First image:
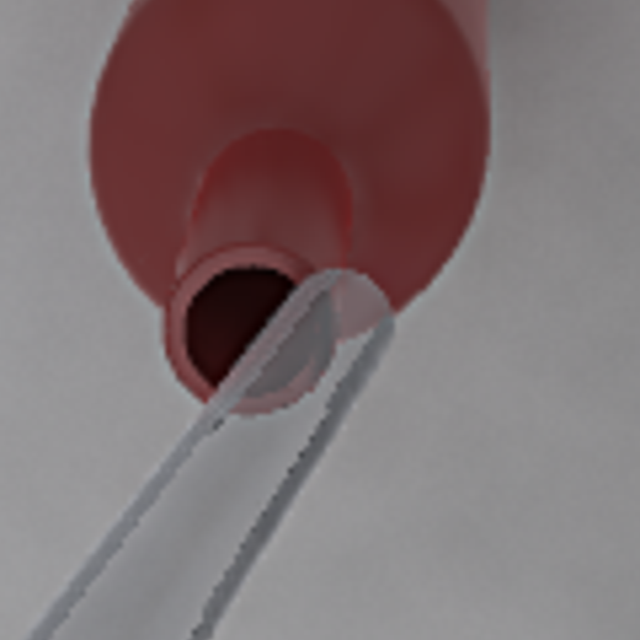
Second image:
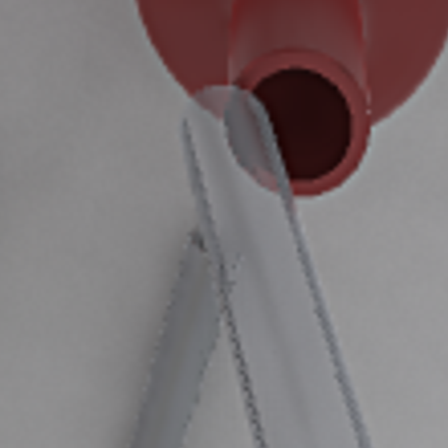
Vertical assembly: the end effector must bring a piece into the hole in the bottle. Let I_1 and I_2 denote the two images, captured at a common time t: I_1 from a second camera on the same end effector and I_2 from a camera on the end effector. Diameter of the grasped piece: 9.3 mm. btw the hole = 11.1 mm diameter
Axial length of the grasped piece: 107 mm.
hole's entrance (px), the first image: (249, 332)
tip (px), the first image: (337, 327)
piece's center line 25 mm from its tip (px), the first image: (269, 425)
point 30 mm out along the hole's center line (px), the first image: (218, 484)
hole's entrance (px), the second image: (297, 126)
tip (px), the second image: (224, 132)
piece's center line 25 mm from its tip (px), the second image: (260, 262)
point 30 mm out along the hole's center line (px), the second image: (298, 257)
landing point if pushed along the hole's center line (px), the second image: (224, 128)
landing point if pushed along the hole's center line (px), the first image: (338, 322)
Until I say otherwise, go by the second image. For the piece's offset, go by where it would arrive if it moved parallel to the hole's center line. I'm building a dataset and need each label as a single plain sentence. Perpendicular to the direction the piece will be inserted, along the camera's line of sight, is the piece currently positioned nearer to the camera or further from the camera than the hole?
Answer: It is positioned further from the camera.
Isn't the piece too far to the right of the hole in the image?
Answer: No
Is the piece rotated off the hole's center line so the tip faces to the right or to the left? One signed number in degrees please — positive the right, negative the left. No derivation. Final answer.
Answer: -9
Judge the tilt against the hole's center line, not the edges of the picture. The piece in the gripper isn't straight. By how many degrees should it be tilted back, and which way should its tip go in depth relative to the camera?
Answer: 4°, tip away from the camera
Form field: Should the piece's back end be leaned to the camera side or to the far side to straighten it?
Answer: The back end should be leaned 4° to the camera side.
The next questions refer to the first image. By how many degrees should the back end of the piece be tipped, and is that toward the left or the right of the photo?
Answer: 10°, toward the right.
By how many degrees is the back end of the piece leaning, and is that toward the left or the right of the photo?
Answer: 10°, toward the left.
